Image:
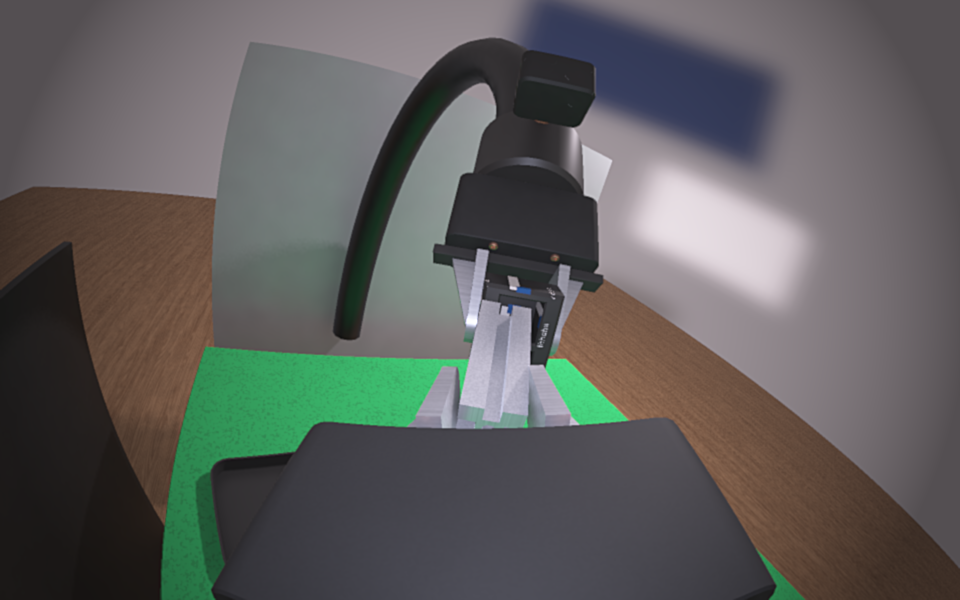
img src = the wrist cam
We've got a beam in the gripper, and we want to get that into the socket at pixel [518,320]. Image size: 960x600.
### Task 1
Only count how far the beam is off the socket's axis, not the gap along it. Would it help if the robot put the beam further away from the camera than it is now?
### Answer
Yes

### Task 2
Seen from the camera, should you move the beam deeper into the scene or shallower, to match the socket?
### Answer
Deeper

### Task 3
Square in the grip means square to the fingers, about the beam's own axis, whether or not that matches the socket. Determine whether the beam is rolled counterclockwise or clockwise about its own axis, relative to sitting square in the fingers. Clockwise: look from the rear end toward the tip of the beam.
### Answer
clockwise

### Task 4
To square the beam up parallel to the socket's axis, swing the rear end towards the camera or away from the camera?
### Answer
towards

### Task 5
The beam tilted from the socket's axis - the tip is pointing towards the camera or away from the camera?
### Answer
towards

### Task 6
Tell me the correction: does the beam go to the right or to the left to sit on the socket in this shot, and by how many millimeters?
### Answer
To the right, 7 millimeters

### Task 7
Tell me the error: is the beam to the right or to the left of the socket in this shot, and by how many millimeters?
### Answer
To the left, 7 millimeters
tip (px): x=502, y=323
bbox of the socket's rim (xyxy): [492, 295, 545, 344]
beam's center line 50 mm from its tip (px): x=489, y=421
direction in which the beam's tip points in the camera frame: [0.13, -0.56, 0.82]
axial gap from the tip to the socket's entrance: 18 mm
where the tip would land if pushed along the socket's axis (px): x=501, y=309
